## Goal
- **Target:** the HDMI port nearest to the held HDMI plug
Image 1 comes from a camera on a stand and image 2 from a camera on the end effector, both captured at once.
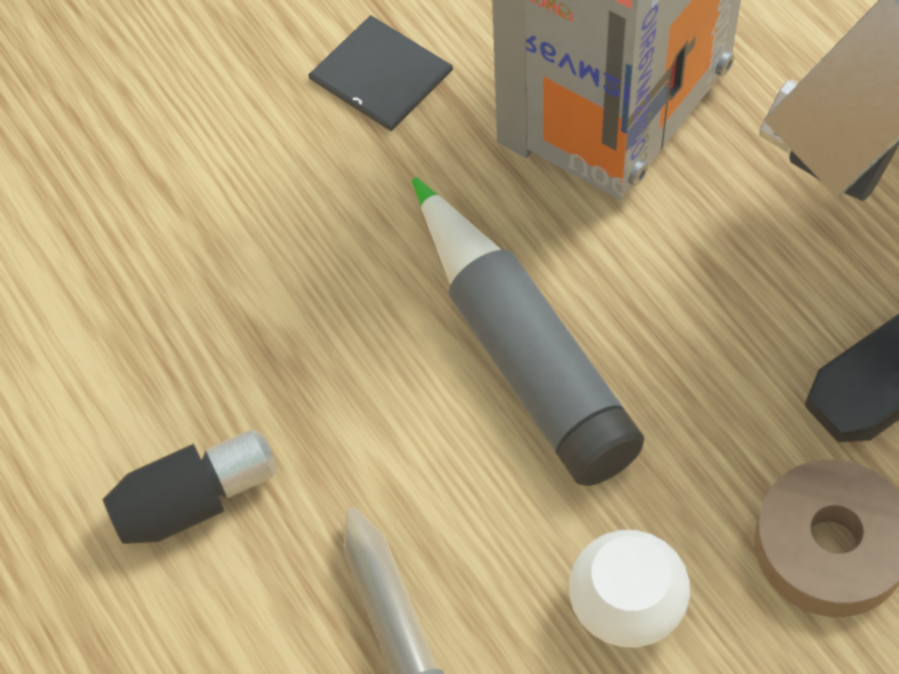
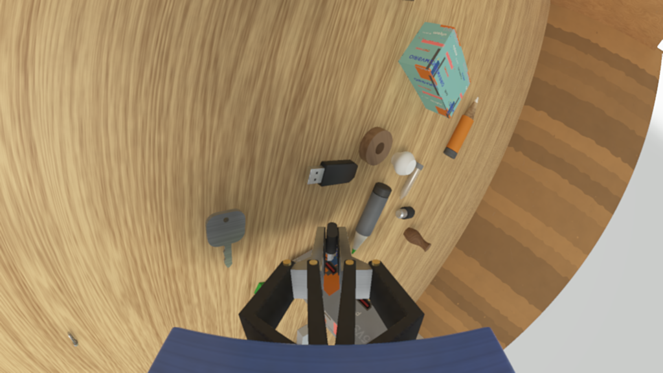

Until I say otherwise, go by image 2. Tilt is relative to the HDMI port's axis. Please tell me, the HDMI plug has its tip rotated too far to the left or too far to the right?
Too far to the left.
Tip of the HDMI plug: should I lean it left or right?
Right.
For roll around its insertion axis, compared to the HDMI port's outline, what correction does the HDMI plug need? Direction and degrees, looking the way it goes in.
Counterclockwise 38°
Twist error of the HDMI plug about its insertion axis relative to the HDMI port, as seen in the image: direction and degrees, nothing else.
clockwise 38°
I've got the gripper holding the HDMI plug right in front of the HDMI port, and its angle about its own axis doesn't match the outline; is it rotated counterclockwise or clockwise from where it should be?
It's rotated 38° clockwise from where it should be.
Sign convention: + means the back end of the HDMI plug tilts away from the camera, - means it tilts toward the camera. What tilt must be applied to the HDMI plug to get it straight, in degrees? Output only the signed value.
-3
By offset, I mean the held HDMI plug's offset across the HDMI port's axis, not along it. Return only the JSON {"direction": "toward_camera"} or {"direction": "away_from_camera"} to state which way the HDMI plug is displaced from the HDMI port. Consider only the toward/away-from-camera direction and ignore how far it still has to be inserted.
{"direction": "toward_camera"}
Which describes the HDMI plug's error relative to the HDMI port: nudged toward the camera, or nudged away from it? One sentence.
It's nudged toward the camera.
